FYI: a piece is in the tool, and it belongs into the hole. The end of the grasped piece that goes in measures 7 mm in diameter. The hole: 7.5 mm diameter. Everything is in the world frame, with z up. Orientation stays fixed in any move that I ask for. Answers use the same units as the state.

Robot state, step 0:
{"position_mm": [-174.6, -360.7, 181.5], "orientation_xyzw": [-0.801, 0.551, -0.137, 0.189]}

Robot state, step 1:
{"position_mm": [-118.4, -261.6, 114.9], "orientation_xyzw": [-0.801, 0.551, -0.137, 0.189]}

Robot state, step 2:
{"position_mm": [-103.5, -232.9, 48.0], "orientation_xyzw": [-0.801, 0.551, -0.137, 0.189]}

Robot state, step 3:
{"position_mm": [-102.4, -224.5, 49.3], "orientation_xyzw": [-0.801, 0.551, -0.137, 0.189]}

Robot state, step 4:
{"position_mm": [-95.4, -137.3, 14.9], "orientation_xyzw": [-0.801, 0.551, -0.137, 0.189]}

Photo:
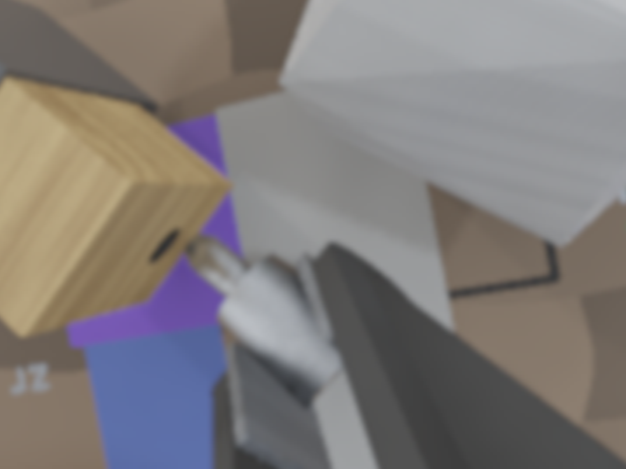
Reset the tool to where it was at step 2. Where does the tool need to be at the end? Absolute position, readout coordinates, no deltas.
[-103.5, -232.9, 48.0]
